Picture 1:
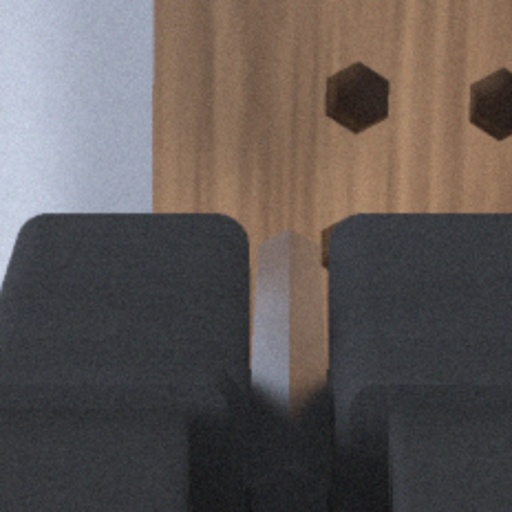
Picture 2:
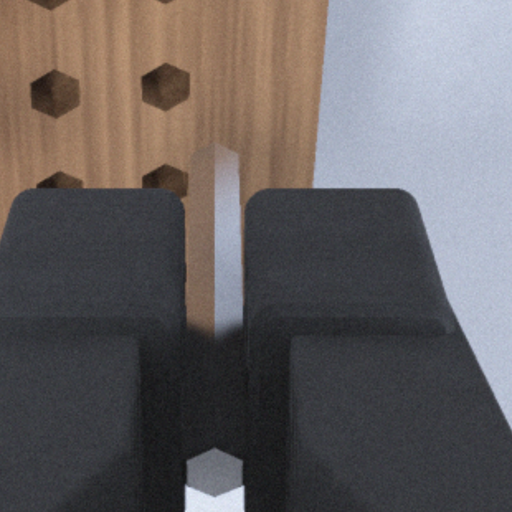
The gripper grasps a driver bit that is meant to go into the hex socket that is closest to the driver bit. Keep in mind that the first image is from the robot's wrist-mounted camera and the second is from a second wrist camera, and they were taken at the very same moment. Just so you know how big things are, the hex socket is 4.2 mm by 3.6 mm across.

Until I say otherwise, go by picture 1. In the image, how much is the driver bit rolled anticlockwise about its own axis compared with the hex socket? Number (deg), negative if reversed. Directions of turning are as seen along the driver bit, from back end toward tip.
1
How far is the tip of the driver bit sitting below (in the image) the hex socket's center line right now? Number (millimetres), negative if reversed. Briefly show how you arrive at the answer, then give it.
Tip at (289, 261), hex socket at (351, 249)
Gap along the axis ≈ 9.5 mm
Pushed straight in, it lands at (316, 232)
Its miss has a component of 16.4 px toward the top of the picture
Scale that way ≈ 16.81 px/mm
Offset = 16.4 / 16.81 = 1.0 mm
Final answer: -1.0
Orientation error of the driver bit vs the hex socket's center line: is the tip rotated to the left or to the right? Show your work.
Tip at (289, 261)
30 mm back along its center line: (289, 469)
If it were straight, that would be at (163, 398)
The difference has a component of 122.2 px to the right
At about 24.5 px/mm, that's 122.2 / 24.5 = 5.0 mm
Its back end leans asin(5.0 / 30) = 10° that way, so its tip points to the left
Final answer: left
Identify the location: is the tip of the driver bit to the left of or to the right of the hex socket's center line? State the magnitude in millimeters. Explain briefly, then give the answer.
Tip at (289, 261), hex socket at (351, 249)
Gap along the axis ≈ 9.5 mm
Pushed straight in, it lands at (316, 232)
Its miss has a component of 35.8 px to the left
Scale that way ≈ 16.84 px/mm
Offset = 35.8 / 16.84 = 2.1 mm
Final answer: 2.1 mm left
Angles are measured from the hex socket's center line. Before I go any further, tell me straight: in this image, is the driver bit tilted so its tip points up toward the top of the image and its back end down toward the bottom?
Yes
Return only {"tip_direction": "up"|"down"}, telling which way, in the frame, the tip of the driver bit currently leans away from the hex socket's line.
{"tip_direction": "up"}
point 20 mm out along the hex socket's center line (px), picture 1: (295, 321)
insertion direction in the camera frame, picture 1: [0.17, -0.29, 0.94]
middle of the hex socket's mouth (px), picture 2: (165, 87)
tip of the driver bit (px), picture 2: (214, 164)
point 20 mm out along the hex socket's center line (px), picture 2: (209, 243)
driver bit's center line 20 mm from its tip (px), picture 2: (214, 321)
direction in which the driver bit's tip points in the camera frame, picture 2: [0.00, -0.60, 0.80]
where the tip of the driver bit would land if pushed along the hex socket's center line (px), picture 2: (193, 96)
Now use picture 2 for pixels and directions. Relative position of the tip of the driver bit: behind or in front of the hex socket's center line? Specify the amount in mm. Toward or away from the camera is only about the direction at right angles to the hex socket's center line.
1.4 mm behind
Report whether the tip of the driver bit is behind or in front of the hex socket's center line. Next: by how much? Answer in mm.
1.4 mm behind
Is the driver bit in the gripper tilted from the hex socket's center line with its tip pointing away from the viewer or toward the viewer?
away
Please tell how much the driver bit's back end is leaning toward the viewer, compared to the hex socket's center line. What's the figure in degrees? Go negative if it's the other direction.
8
